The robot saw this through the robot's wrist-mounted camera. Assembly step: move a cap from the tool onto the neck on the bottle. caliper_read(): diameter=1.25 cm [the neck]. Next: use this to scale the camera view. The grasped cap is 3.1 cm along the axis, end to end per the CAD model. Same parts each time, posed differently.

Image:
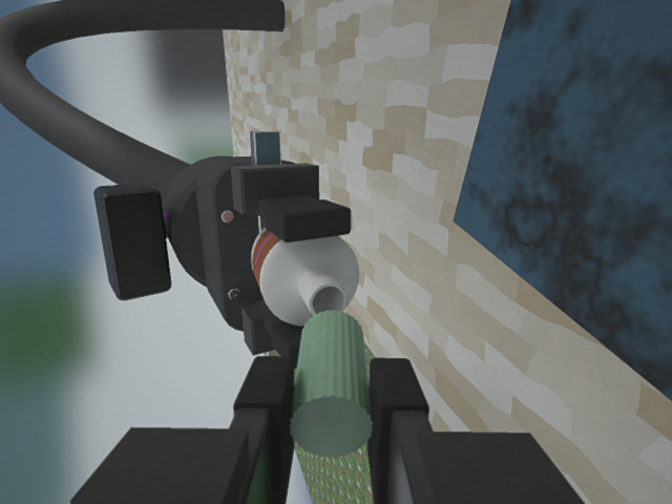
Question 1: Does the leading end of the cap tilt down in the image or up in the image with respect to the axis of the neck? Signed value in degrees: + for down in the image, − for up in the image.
-6.7
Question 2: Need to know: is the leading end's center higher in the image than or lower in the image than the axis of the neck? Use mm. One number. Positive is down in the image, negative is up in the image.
2.7
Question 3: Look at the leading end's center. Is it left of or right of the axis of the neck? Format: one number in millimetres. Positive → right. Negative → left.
-3.8
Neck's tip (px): x=328, y=302

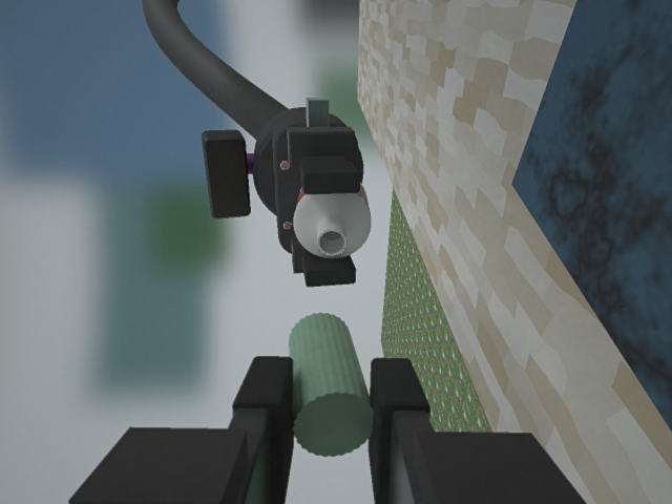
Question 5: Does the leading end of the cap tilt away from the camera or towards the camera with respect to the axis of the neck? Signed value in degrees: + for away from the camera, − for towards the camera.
5.7
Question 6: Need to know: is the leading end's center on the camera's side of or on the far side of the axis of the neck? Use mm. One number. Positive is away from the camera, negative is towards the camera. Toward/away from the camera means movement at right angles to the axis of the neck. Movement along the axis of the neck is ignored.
-1.1
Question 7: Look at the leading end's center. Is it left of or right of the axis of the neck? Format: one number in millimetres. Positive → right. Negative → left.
-2.6
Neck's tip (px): x=331, y=242

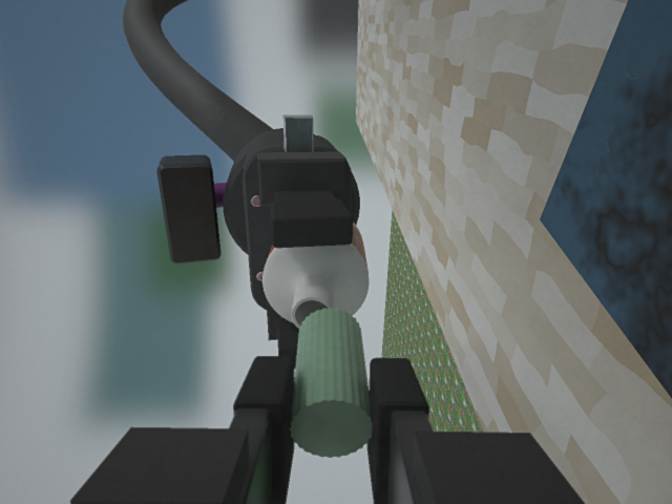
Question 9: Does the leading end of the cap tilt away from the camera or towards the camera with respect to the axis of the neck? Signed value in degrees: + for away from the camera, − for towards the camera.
-2.6
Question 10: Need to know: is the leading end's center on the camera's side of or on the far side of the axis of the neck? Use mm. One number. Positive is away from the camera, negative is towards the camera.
-0.7
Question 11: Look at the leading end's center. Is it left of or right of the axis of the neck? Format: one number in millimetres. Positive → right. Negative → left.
5.2
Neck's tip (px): x=312, y=315

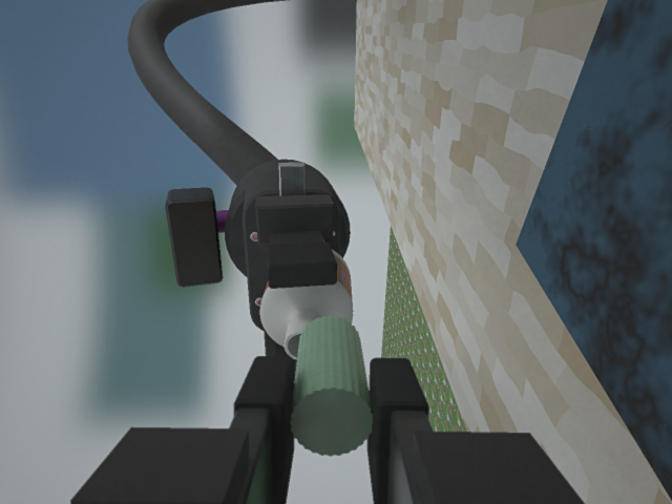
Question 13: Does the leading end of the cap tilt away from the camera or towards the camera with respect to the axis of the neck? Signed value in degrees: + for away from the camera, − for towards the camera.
6.2
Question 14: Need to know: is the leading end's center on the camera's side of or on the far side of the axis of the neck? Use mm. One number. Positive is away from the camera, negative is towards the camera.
-18.0
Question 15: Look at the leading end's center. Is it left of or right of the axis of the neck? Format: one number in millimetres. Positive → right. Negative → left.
8.2
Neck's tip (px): x=302, y=346

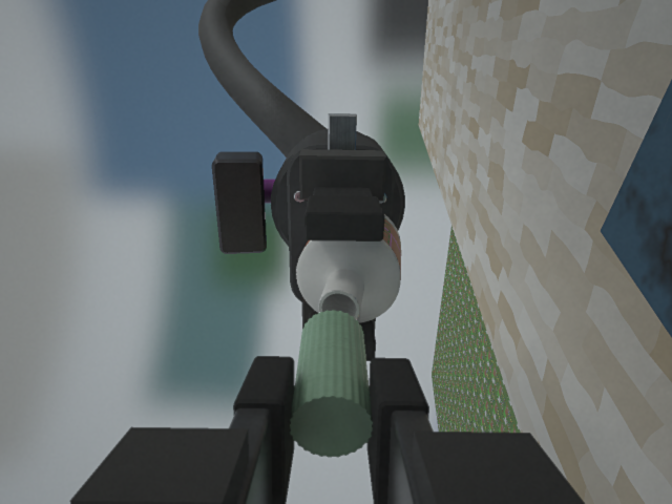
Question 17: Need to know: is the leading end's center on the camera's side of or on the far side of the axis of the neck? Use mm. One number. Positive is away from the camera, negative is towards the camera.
1.6
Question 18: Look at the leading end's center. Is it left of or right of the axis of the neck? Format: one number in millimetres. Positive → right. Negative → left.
0.4
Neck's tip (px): x=339, y=308

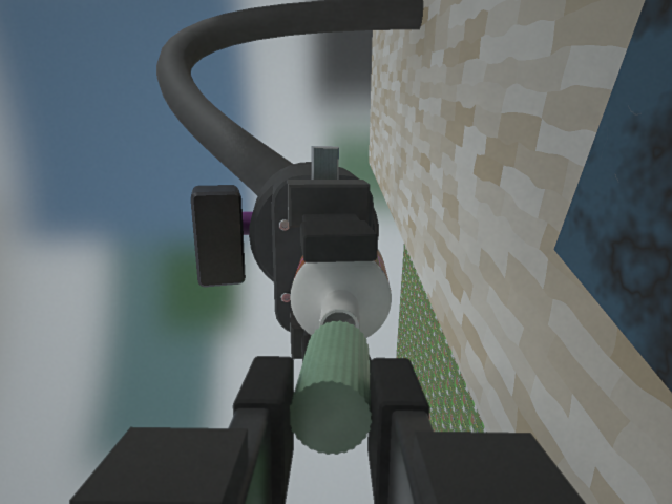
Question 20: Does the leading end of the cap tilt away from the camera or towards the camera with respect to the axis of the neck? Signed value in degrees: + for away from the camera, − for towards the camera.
5.8
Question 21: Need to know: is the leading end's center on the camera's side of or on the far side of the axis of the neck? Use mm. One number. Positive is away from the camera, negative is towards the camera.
-0.3
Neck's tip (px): x=339, y=327

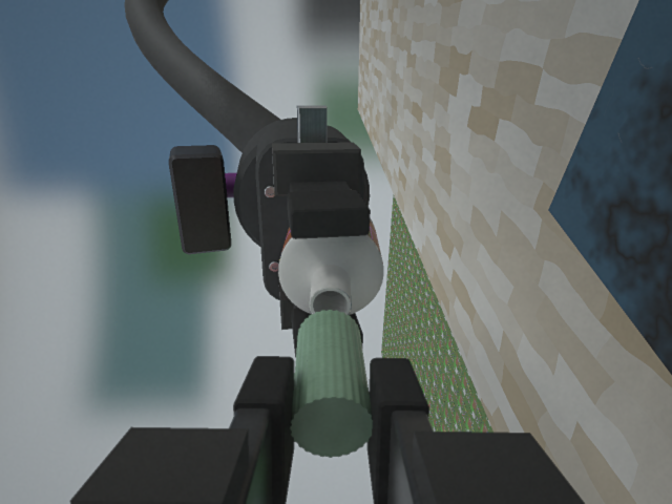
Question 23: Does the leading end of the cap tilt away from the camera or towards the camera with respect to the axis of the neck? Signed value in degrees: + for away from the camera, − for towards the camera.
1.0
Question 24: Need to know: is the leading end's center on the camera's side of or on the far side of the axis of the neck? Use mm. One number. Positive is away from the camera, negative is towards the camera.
2.0
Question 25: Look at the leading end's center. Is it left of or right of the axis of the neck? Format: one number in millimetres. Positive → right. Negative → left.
-0.1
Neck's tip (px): x=330, y=305

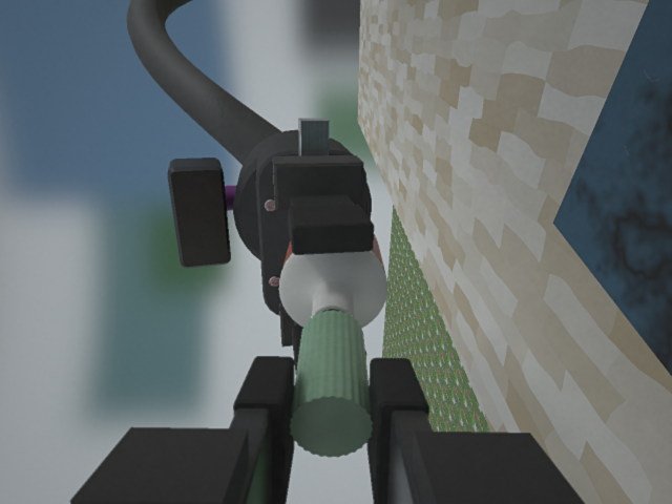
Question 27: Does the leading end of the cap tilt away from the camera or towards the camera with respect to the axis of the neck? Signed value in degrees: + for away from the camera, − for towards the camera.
0.0
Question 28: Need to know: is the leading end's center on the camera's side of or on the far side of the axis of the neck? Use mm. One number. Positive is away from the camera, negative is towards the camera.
0.0
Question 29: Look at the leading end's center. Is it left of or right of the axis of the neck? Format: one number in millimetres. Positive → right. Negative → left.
0.0
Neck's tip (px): x=332, y=324
